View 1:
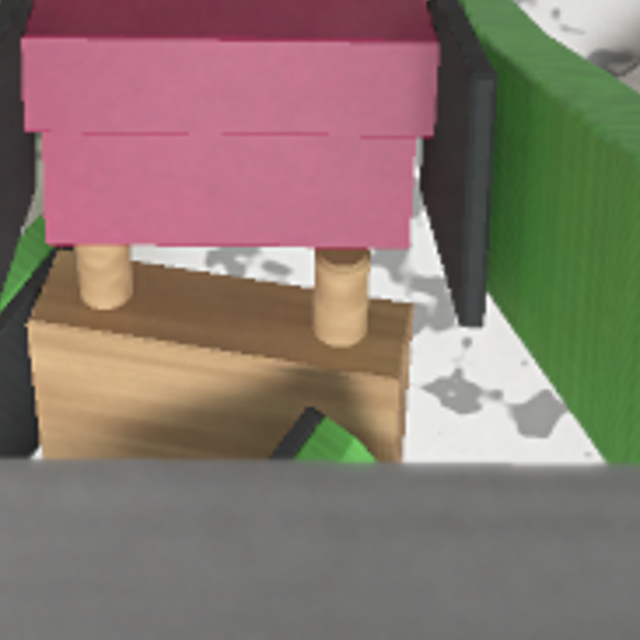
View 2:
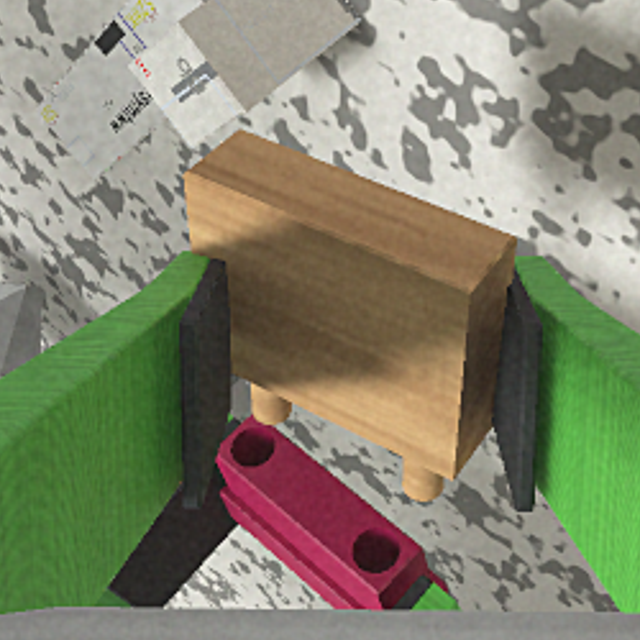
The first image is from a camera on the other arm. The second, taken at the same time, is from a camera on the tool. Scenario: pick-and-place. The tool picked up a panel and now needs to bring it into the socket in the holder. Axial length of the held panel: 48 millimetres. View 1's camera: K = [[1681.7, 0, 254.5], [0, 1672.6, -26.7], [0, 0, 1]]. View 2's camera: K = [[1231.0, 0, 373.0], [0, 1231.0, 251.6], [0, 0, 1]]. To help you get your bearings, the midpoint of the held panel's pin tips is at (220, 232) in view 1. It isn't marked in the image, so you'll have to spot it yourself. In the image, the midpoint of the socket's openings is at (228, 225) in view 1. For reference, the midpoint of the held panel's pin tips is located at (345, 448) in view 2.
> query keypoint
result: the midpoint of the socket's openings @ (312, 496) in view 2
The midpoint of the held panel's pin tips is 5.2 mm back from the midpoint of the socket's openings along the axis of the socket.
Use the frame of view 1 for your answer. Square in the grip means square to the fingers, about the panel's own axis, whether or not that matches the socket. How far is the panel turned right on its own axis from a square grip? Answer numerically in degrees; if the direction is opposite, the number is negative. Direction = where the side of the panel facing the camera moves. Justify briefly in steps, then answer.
Across its leading end, its midline runs from (75, 210) to (369, 254)
Square in the fingers, that would run from (118, 162) to (333, 309)
So it's rolled about 32° right
Answer: 32
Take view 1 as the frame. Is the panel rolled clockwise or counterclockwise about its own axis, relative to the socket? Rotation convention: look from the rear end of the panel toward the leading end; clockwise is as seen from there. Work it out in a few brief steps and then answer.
Across its leading end, its midline runs from (75, 210) to (369, 254)
Matched to the socket, that would run from (69, 233) to (371, 231)
So it's rolled about 12° counterclockwise
Answer: Counterclockwise
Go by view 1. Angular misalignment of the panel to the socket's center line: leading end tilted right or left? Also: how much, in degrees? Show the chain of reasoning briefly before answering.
Leading end at (220, 232)
30 mm back along its center line: (224, 412)
If it were straight, that would be at (217, 458)
The difference has a component of 6.0 px right
At about 8.48 px/mm, that's 6.0 / 8.48 = 0.7 mm
Its rear end leans asin(0.7 / 30) = 1° that way, so its leading end points left
Answer: Left, 1°
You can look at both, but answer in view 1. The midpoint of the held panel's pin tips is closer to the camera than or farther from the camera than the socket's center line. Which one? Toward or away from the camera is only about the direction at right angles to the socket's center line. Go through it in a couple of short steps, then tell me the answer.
View 1: leading end at (220, 232), socket at (228, 225)
View 2: leading end at (345, 448), socket at (312, 496)
Let g be the gap along the axis, d the offset away from view 1's camera, and s the offset to the right in view 1
s ≈ -0.9 mm
In view 1 it looks 0.8 mm out along the axis: 0.87 g - 0.49 d = 0.8
In view 2 it looks 7.3 mm across the axis (right is positive): 0.91 d - 0.42 s = 7.3
Solving: g = 5.2 mm, d = 7.6 mm
Answer: Farther
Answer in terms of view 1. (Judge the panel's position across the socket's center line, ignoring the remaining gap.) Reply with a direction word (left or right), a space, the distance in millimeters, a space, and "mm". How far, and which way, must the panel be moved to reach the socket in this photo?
right 0.9 mm
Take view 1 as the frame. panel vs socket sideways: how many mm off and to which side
0.9 mm, left
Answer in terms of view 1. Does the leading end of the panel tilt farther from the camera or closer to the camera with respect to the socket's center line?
Closer
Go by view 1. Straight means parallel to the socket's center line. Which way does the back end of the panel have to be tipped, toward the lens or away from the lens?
Toward the lens
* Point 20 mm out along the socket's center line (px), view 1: (225, 386)
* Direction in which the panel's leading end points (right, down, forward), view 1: [0.00, -0.81, -0.58]
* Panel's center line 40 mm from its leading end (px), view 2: (345, 248)
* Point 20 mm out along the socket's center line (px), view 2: (286, 432)
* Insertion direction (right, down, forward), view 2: [0.14, 0.61, 0.78]
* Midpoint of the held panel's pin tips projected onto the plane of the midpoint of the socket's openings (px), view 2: (350, 465)
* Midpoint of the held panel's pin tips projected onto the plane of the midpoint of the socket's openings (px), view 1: (220, 190)
